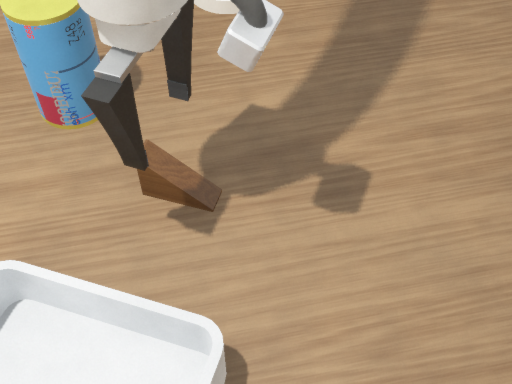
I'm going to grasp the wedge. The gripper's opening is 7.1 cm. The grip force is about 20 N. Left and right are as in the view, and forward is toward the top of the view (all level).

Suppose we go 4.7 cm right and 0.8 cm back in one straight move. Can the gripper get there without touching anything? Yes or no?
Yes
